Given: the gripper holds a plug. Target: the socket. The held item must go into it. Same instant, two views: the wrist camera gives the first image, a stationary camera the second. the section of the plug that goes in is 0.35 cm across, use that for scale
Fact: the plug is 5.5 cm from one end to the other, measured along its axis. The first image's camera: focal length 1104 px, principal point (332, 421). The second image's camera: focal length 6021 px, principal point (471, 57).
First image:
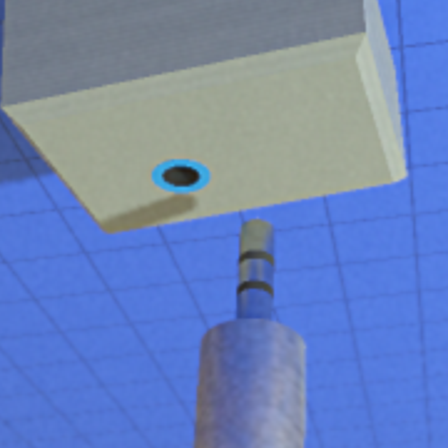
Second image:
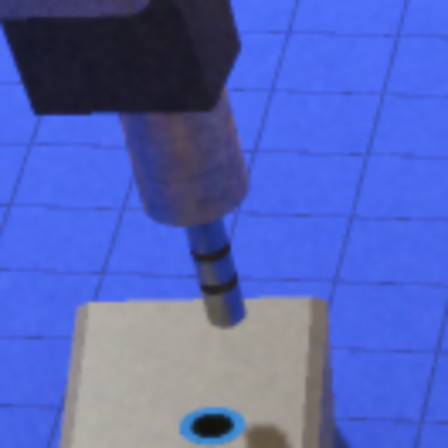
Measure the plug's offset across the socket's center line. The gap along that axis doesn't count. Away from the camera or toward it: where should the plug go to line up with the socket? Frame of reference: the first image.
Away from it
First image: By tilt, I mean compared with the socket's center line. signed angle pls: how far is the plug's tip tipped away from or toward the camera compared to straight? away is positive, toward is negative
+7°
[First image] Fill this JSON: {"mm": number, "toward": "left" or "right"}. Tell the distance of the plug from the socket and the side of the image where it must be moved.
{"mm": 7, "toward": "left"}
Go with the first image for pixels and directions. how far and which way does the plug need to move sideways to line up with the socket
7 mm left
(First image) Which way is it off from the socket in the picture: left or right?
Right
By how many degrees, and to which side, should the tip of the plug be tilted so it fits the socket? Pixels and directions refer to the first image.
5° to the left
